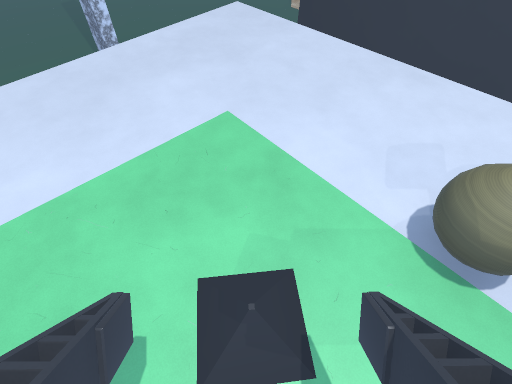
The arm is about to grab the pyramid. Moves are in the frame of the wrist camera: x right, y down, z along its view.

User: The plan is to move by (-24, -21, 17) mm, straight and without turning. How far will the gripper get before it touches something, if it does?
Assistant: All the way

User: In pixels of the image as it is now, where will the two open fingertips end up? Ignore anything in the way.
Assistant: (87, 242) and (282, 242)

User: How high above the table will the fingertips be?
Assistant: 64 mm
